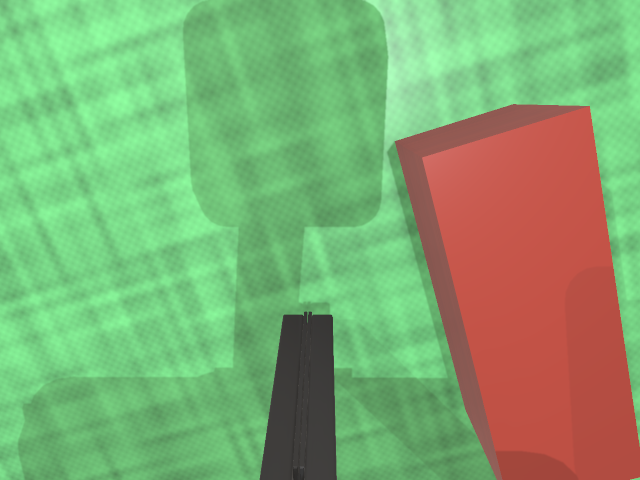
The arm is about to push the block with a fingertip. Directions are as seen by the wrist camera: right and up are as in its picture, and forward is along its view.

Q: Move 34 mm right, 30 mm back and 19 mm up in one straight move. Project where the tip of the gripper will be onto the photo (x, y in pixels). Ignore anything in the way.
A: (490, 258)

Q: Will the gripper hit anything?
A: Yes.
